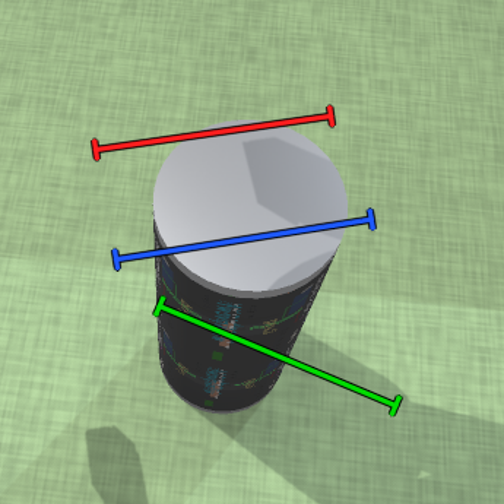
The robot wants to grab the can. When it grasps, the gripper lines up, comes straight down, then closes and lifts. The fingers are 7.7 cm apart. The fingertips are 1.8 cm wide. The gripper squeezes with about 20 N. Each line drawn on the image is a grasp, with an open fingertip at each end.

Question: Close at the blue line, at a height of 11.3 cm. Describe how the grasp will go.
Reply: It's held firmly, and lifts cleanly.
